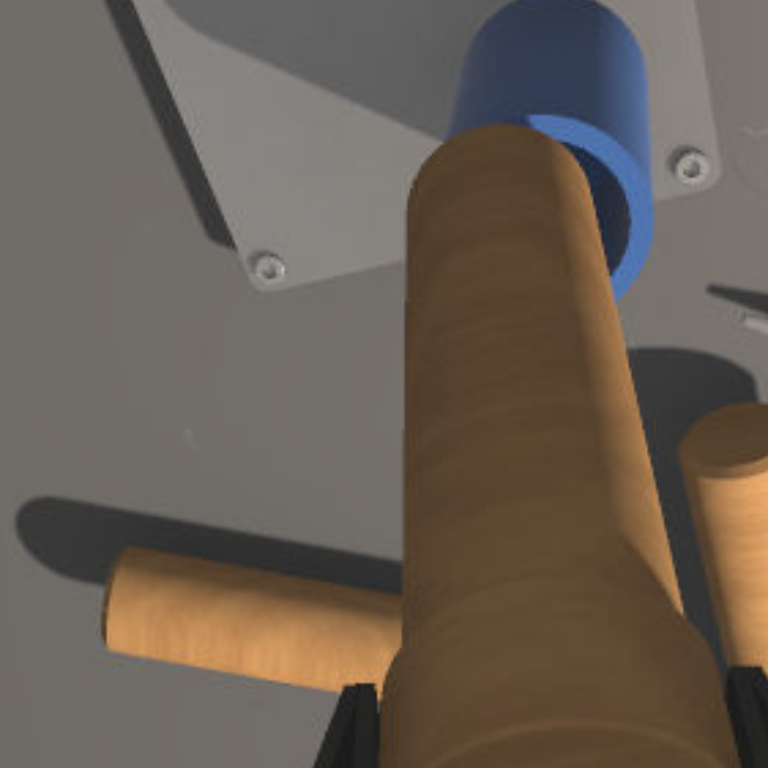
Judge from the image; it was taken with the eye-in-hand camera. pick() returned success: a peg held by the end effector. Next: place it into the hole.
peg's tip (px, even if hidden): (498, 210)
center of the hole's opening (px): (540, 227)
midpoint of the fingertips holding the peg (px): (551, 734)
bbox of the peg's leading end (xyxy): [419, 132, 577, 282]
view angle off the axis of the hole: 26 degrees
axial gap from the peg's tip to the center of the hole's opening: 7.4 mm
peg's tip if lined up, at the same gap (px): (538, 249)
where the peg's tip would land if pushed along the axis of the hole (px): (501, 189)

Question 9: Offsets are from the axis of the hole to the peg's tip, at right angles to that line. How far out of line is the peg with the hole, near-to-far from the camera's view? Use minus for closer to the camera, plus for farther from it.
-5.6 mm

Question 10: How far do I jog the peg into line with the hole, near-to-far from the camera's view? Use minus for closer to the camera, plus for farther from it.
+5.6 mm

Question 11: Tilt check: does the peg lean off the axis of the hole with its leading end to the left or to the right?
left

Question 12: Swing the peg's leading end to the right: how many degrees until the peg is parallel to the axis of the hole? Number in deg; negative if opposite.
6

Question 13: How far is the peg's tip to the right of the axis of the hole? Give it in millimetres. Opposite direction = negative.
-6.8

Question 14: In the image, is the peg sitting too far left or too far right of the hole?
Left
